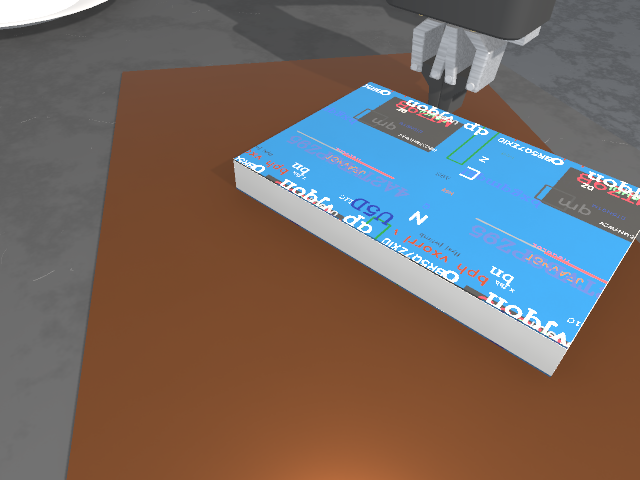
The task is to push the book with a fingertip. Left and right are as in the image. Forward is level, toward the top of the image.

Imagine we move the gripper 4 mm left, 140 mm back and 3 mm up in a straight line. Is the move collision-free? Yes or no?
No
